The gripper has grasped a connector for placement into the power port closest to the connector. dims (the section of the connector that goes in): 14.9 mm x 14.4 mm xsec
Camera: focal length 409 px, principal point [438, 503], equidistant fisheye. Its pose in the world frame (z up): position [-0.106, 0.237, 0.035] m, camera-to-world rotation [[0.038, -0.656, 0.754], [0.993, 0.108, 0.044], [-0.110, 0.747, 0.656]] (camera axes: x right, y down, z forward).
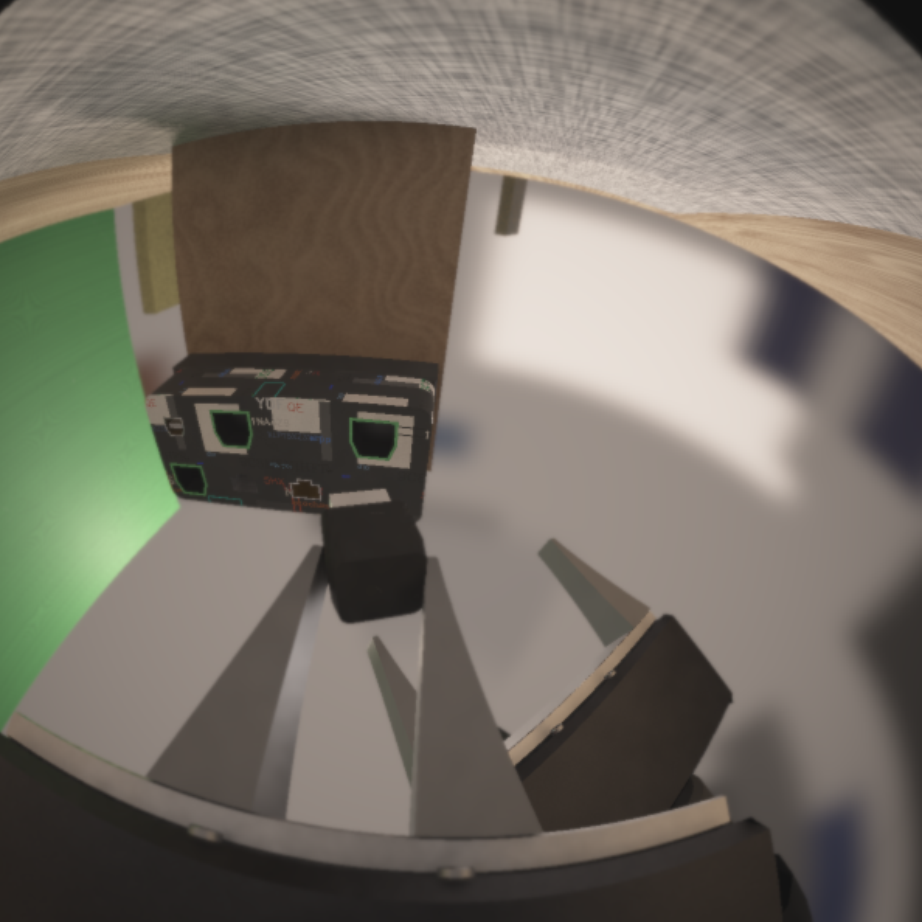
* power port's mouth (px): [373, 440]
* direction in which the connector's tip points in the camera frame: [-0.32, -0.51, 0.80]

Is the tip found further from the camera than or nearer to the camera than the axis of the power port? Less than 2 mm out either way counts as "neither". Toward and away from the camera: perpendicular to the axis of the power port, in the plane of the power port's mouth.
nearer

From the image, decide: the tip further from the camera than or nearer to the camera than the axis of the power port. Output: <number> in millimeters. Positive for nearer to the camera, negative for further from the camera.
6.5

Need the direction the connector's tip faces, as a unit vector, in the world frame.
[0.92, -0.34, 0.18]

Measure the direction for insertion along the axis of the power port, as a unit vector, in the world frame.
[1.00, -0.02, 0.00]
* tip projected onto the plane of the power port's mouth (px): [380, 426]

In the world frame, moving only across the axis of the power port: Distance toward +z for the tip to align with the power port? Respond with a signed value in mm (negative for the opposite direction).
6.1
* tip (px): [358, 514]

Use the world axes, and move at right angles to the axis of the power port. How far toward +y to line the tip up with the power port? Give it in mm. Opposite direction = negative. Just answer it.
-2.6

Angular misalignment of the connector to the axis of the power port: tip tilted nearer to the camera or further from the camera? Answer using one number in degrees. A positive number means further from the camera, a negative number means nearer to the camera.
15

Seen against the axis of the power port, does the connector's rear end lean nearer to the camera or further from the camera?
nearer
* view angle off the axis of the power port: 34 degrees
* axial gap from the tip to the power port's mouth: 46.2 mm
